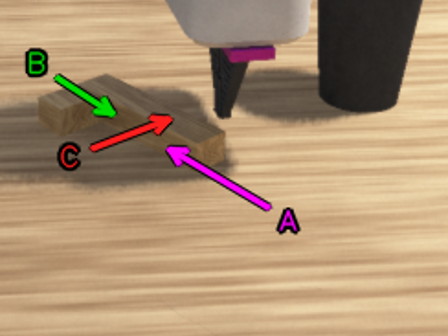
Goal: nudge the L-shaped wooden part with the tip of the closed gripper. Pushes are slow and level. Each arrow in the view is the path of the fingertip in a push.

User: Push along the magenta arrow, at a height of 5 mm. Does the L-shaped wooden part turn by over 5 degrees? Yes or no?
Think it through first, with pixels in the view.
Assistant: The push goes from [267, 207] to [169, 149].
In the view, it goes mostly left.
The center of mass is at [129, 117]. Projected to the push's height, it's at [129, 122].
The push's line passes through the center of mass.
Pushing left, through the center of mass, slides it with almost no turn.
Answer: No
